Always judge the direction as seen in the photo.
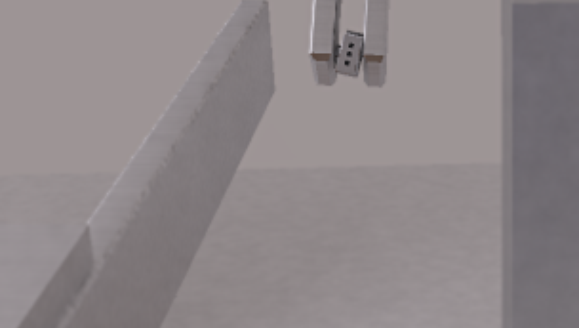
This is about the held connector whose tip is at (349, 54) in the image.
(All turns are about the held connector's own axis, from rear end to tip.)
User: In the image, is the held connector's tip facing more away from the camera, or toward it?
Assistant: toward
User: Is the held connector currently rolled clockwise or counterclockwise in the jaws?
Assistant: clockwise
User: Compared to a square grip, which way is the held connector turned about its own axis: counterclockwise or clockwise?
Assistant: clockwise
